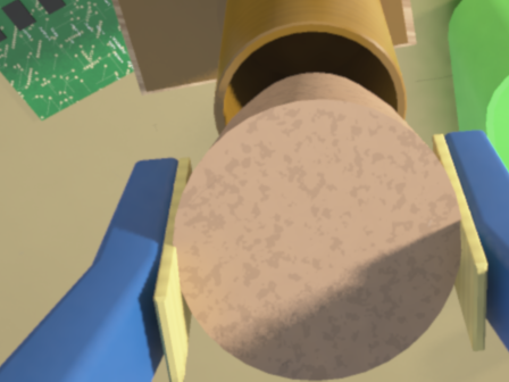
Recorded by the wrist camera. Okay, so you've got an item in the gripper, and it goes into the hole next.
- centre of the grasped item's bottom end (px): (315, 154)
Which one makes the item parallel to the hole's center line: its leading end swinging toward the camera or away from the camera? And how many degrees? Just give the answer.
toward, 19°
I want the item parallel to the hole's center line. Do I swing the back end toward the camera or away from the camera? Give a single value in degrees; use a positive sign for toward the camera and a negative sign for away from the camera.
-19
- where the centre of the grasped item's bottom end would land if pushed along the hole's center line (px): (311, 110)
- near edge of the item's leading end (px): (308, 73)
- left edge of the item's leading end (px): (232, 162)
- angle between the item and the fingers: 19°
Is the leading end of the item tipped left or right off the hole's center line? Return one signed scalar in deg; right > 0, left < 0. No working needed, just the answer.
0
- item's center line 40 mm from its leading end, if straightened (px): (329, 328)
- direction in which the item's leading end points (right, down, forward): [-0.10, -0.09, 0.99]
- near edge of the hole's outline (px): (305, 31)
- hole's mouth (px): (311, 110)
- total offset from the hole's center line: 0 mm
